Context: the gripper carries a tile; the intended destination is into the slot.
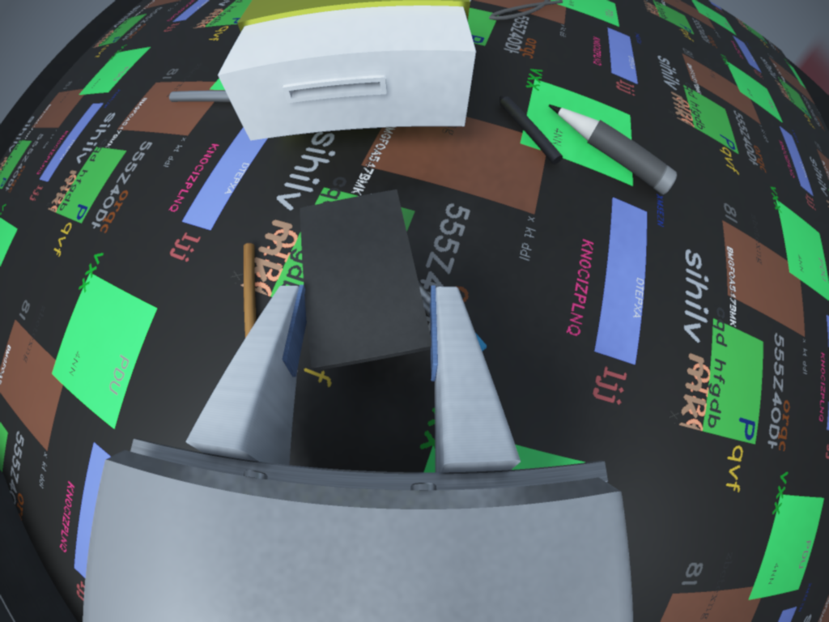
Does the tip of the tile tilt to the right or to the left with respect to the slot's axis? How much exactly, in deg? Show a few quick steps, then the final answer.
Tip at [348, 200]
50 mm back along its center line: [367, 328]
If it were straight, that would be at [342, 335]
The difference has a component of 22.8 px to the right
At about 3.22 px/mm, that's 22.8 / 3.22 = 7.1 mm
Its rear end leans asin(7.1 / 50) = 8° that way, so its tip points to the left
Answer: left, 8°

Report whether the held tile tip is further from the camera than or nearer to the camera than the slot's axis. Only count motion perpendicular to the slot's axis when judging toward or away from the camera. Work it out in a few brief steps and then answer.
Tip at [348, 200], slot at [334, 89]
Gap along the axis ≈ 43.6 mm
Pushed straight in, it lands at [355, 119]
Its miss has a component of 28.0 px further from the camera
Scale that way ≈ 1.75 px/mm
Offset = 28.0 / 1.75 = 16.0 mm
Answer: further

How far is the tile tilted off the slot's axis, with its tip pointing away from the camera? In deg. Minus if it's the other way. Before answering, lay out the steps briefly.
If it were straight, the tile would be seen about 56° from end-on
It's seen about 49° from end-on
Its rear end leans 56 - 49 = 7° nearer to the camera, so its tip points further from the camera
Answer: 7

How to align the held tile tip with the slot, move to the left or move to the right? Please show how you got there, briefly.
Tip at [348, 200], slot at [334, 89]
Gap along the axis ≈ 43.6 mm
Pushed straight in, it lands at [355, 119]
Its miss has a component of 25.2 px to the right
Scale that way ≈ 2.41 px/mm
Offset = 25.2 / 2.41 = 10.5 mm
Answer: left
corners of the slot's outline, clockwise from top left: [288, 90], [380, 81], [380, 90], [291, 98]
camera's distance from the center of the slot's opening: 15.6 cm
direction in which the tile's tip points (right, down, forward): [-0.20, -0.90, 0.39]
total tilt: 11°
